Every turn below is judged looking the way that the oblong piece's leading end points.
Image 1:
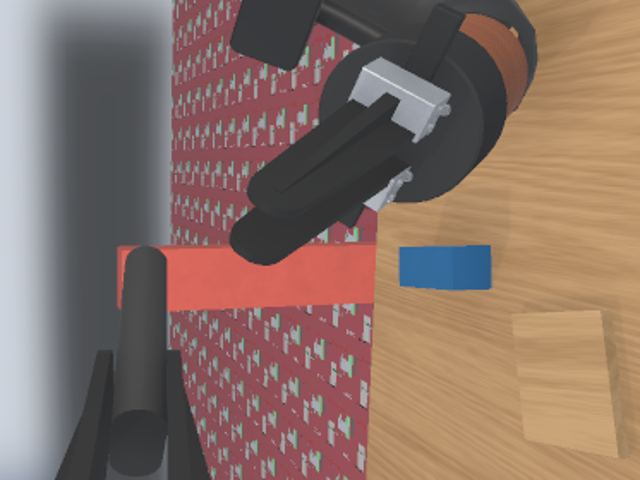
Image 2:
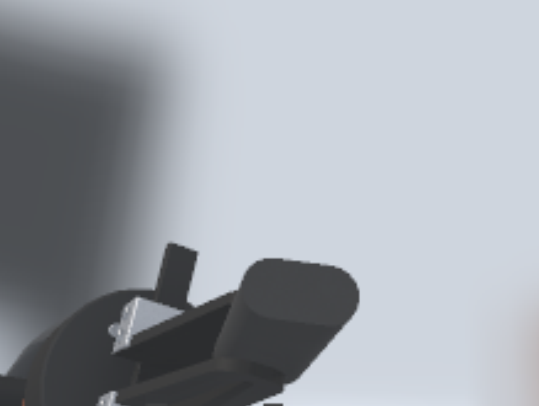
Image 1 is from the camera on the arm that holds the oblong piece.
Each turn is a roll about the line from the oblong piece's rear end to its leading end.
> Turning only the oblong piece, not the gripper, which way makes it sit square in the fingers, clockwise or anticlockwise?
anticlockwise
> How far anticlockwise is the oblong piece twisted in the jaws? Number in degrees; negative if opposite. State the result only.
-6
